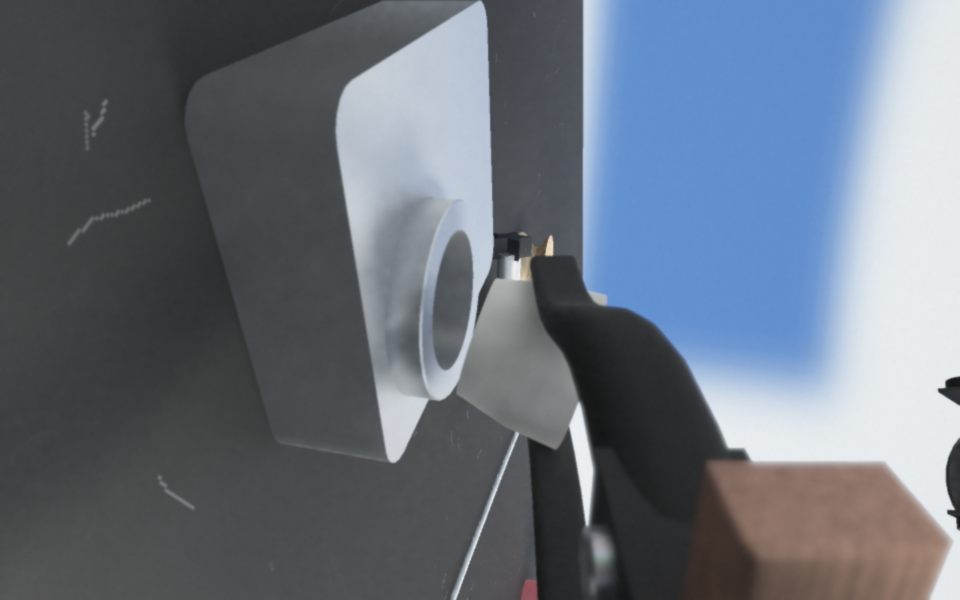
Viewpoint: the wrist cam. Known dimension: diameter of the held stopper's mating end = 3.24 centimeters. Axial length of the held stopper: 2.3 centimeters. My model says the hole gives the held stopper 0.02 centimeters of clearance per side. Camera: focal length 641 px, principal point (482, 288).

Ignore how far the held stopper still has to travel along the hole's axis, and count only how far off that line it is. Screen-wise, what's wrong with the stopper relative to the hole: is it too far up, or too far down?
It's too far down on the screen.
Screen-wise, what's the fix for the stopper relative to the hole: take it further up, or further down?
Take it further up on the screen.
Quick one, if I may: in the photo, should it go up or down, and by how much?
Up, 7.4 mm
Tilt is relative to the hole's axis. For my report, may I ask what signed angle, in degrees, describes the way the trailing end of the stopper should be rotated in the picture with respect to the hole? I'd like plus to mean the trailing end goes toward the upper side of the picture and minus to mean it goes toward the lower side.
+12°
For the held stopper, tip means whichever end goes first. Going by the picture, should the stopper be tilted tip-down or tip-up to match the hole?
tip-down
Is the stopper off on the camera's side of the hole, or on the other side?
the camera's side
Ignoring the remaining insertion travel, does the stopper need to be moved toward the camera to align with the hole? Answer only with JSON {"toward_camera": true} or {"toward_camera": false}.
{"toward_camera": false}
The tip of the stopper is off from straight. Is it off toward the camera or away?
toward
